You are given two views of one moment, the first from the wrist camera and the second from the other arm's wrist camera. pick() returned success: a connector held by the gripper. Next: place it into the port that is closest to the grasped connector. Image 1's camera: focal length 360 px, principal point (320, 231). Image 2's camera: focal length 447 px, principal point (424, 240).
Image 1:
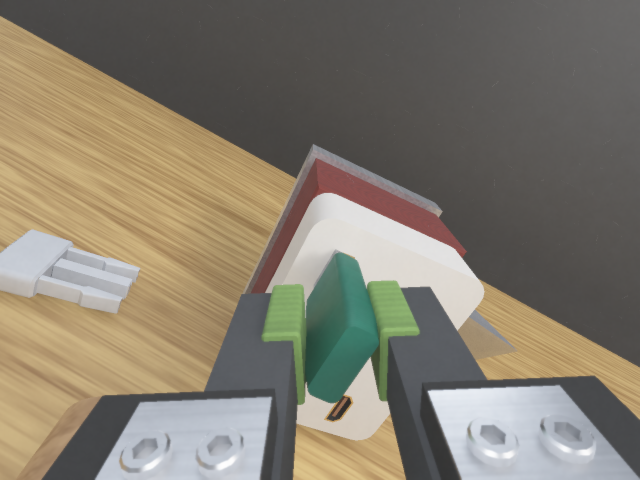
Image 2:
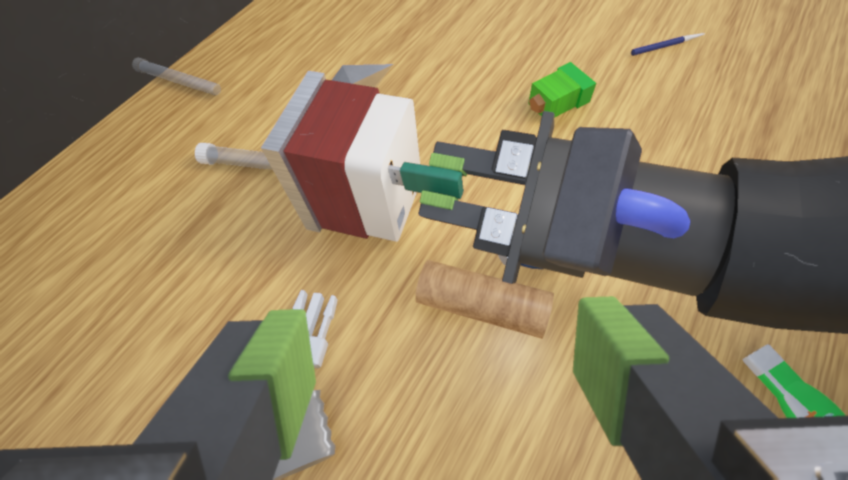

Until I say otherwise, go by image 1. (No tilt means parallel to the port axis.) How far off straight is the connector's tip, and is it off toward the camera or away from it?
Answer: 7°, away from the camera
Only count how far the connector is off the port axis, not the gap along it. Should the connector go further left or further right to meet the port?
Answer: right
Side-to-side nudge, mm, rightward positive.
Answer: 2.9 mm
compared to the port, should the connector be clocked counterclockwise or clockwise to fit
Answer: counterclockwise
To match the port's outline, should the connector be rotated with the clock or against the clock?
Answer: against
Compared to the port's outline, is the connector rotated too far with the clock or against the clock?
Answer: with
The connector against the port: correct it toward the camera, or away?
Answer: away
